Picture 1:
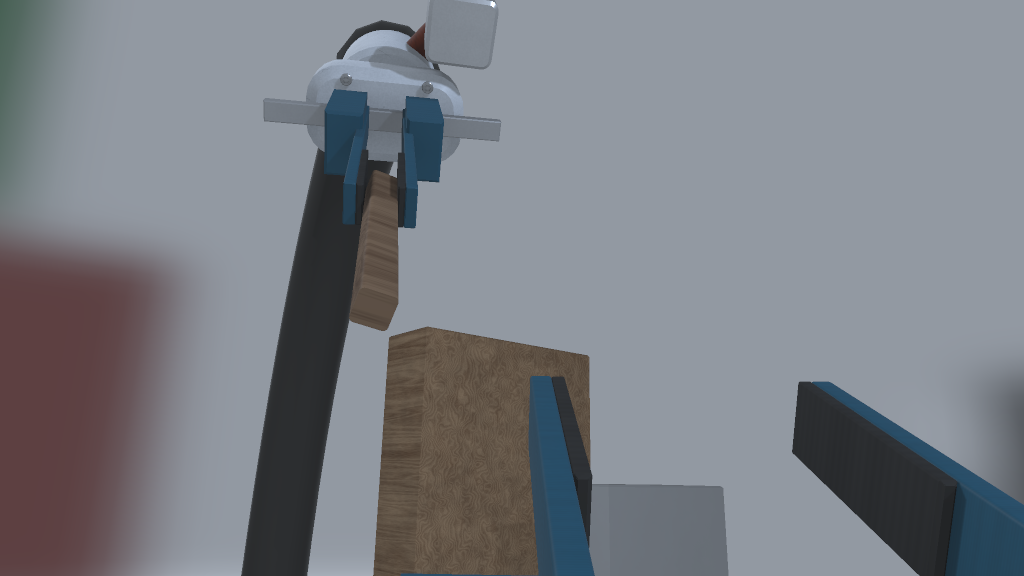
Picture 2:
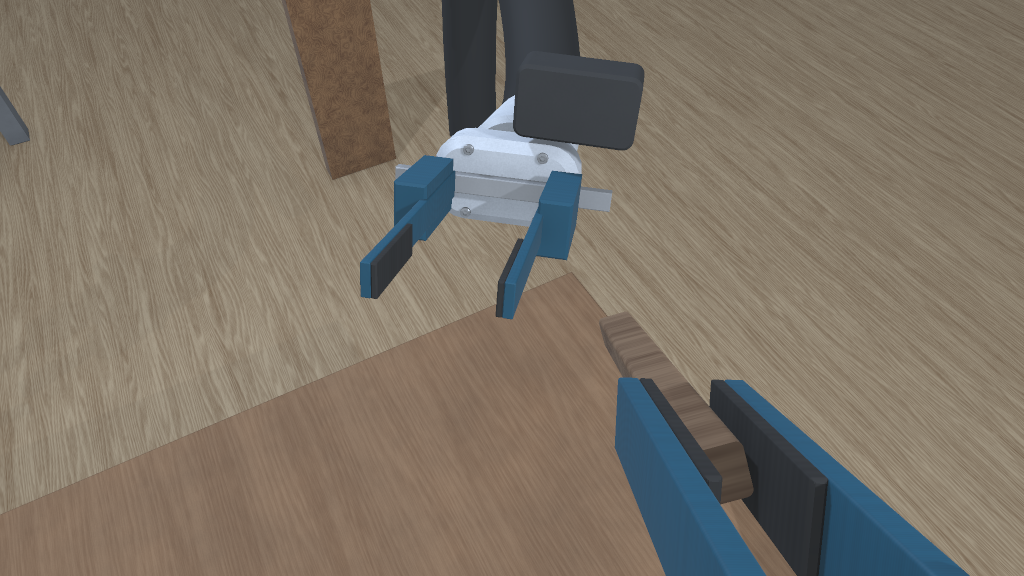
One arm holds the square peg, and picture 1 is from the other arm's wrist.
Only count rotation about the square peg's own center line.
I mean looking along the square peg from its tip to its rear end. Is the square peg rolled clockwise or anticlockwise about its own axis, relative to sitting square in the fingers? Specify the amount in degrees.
Clockwise, 17°

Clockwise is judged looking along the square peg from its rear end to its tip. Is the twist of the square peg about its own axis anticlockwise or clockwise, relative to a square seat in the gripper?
Anticlockwise

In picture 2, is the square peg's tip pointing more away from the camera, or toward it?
Away

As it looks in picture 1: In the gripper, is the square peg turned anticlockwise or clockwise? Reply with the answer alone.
Clockwise
